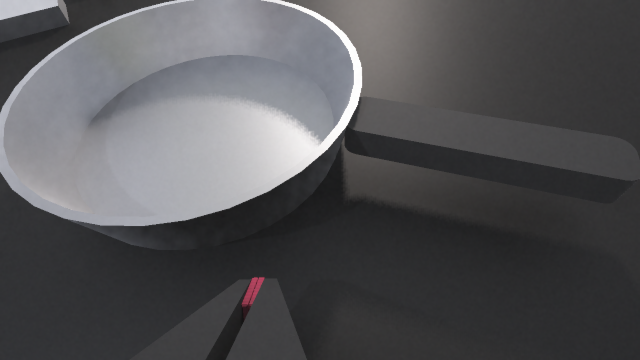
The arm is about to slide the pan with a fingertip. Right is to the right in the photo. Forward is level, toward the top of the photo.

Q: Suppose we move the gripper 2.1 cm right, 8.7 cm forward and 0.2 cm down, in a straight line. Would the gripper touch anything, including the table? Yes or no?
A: Yes

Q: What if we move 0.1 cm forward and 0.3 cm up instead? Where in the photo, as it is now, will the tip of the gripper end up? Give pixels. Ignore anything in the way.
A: (259, 291)
